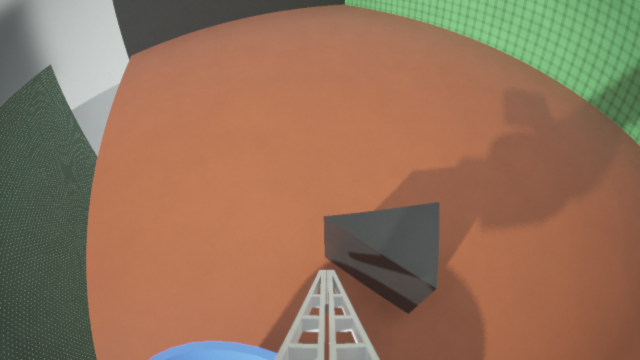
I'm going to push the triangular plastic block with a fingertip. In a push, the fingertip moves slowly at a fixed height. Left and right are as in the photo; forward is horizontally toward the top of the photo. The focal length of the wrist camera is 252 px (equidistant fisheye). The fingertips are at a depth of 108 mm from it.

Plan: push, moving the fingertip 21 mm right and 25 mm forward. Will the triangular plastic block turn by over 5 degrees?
Yes.

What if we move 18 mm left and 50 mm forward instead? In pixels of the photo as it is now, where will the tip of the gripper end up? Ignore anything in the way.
(293, 191)

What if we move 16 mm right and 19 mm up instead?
(367, 253)

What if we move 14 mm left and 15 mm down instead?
(298, 285)
